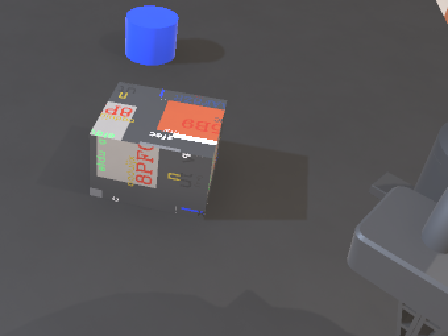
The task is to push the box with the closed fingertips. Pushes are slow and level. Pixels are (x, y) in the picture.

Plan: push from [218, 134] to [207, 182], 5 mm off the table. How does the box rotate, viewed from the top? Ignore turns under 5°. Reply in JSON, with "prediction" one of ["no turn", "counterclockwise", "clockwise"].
{"prediction": "clockwise"}
